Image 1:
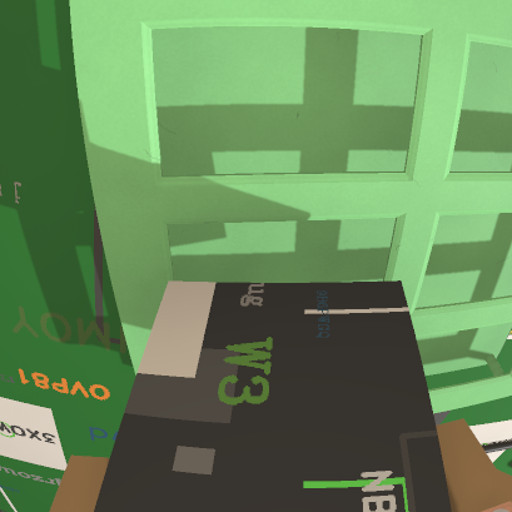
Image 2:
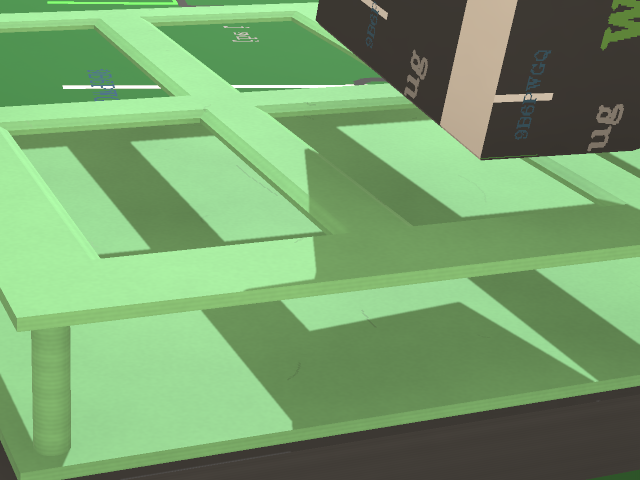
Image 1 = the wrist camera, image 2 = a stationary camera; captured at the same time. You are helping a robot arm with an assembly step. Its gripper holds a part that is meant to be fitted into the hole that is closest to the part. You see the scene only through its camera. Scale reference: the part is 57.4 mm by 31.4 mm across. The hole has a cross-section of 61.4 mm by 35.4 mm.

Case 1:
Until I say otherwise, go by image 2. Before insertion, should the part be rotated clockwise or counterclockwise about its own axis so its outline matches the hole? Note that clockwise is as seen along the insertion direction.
Clockwise
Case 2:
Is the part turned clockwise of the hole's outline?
No.
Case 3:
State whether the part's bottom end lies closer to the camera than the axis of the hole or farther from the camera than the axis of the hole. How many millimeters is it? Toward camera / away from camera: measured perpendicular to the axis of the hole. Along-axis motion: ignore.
2.6 mm farther
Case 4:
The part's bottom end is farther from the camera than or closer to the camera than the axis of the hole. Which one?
Farther
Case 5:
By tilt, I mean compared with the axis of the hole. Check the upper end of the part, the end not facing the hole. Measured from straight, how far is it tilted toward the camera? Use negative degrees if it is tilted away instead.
6°
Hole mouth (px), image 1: (283, 277)
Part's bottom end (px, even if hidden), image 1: (285, 324)
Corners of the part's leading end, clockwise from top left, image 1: (173, 281), (396, 281), (381, 356), (191, 354)
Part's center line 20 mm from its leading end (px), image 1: (282, 385)
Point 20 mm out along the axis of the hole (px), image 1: (293, 328)
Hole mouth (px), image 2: (426, 151)
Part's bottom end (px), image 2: (467, 84)
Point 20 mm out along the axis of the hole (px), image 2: (435, 38)
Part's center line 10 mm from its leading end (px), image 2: (480, 30)
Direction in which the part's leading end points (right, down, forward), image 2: [-0.16, 0.87, 0.46]
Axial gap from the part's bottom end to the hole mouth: 11.7 mm
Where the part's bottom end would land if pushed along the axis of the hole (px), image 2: (461, 149)
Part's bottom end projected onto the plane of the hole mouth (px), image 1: (280, 295)
